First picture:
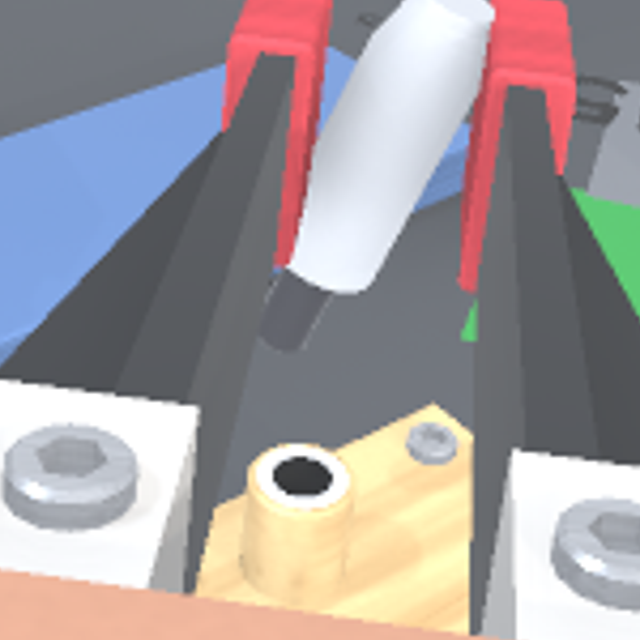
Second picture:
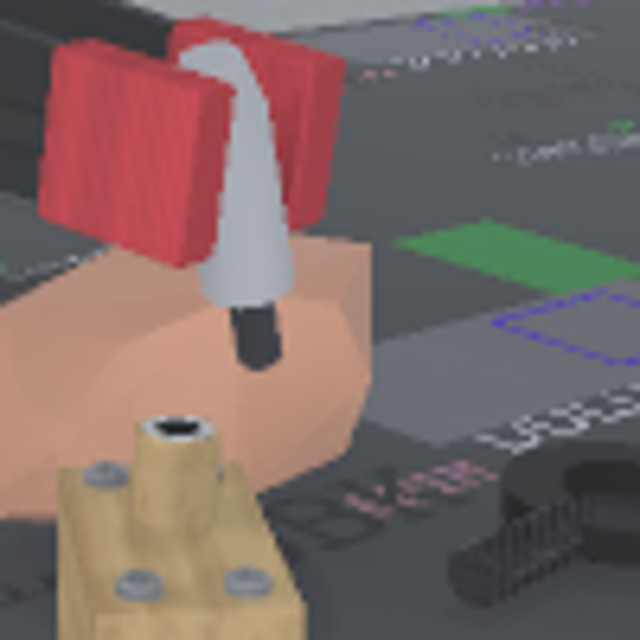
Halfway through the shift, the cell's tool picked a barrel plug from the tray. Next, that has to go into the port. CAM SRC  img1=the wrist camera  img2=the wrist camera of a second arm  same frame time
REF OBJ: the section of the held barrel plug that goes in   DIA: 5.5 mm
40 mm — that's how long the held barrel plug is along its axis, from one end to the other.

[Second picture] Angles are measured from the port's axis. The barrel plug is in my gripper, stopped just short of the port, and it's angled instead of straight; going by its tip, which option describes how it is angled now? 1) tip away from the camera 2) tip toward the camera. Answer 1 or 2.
1

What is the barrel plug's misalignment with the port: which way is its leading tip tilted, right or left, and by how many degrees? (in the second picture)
Right, 10 degrees

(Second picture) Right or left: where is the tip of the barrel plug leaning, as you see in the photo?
right

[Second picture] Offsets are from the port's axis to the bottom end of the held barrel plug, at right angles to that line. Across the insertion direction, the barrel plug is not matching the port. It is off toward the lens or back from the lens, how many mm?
Toward the lens, 1 mm.

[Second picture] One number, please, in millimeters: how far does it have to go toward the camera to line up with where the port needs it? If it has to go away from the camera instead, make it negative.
-1 mm

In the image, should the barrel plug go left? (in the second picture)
Yes
